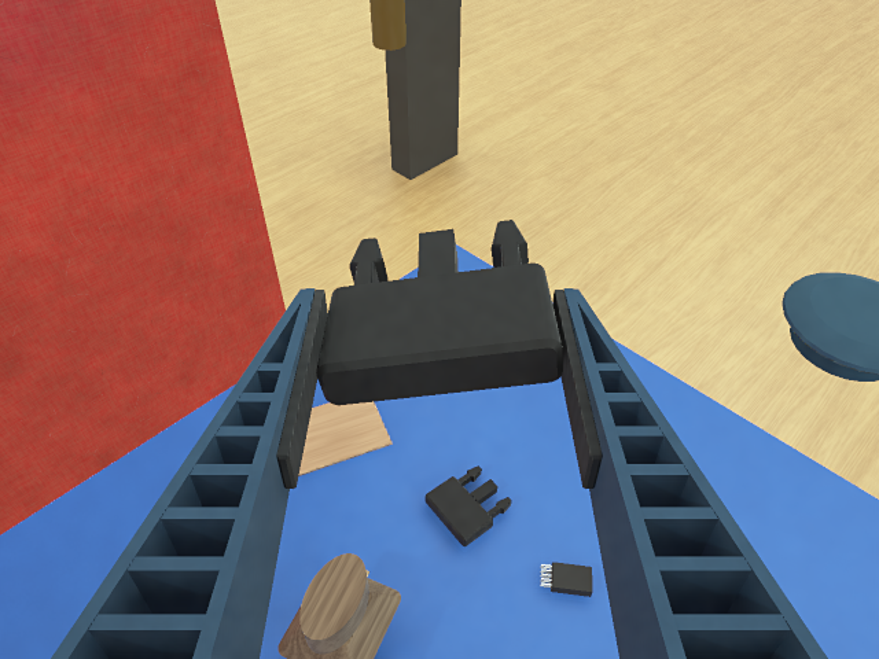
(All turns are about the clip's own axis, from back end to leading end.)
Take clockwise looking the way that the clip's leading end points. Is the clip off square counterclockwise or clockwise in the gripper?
Counterclockwise
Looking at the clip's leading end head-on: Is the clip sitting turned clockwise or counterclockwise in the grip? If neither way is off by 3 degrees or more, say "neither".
Clockwise
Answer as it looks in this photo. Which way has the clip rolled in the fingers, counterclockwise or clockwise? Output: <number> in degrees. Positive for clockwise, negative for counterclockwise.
-8
